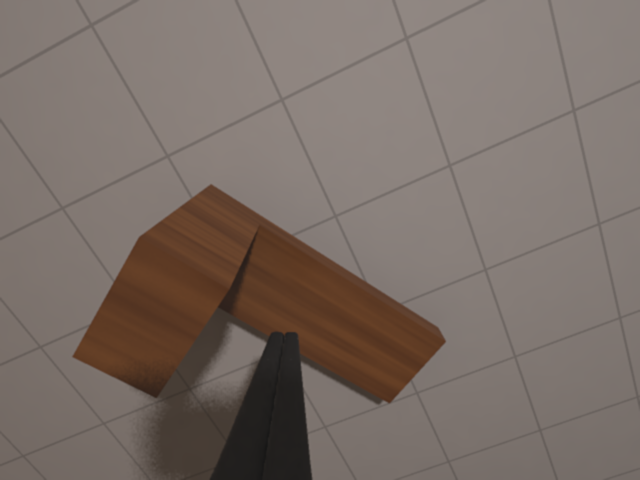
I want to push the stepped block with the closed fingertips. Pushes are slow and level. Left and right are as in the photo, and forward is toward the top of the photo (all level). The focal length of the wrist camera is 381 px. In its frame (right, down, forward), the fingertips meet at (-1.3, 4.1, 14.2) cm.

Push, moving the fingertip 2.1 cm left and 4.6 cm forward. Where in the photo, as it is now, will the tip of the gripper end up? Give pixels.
(216, 231)

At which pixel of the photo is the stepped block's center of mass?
(253, 291)

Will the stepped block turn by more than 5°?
Yes.
